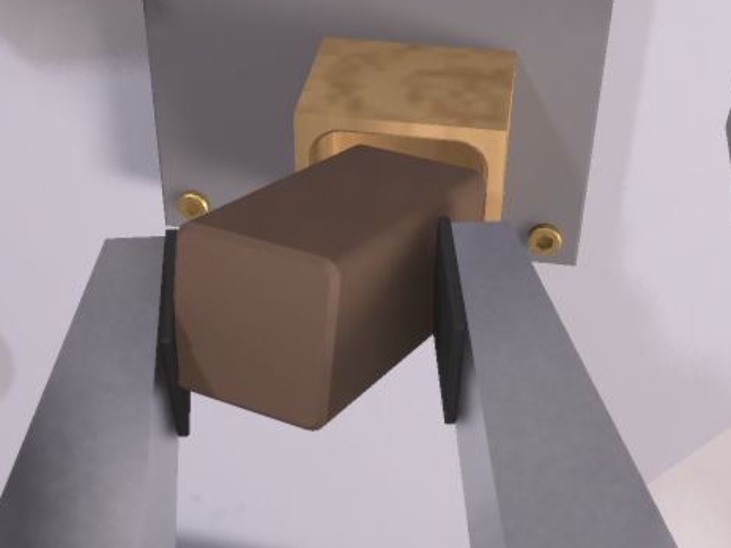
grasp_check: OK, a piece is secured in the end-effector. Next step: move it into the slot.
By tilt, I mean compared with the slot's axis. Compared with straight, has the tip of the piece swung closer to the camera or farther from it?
farther
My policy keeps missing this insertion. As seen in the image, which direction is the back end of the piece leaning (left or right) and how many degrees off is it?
Left, 20 degrees
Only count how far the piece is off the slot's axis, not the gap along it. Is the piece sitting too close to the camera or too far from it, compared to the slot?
Too close
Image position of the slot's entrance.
(396, 210)
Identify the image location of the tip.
(410, 225)
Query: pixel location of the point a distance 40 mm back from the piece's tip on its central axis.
(253, 324)
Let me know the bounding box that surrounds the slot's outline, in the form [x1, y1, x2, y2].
[313, 131, 485, 284]
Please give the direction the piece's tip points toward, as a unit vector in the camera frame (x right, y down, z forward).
[0.46, -0.28, 0.84]
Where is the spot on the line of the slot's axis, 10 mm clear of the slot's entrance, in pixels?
(386, 252)
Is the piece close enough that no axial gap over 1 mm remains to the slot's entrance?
no
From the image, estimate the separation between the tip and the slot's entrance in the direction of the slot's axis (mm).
10.0 mm
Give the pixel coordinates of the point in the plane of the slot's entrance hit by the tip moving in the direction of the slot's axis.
(419, 184)
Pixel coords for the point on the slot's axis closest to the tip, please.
(386, 252)
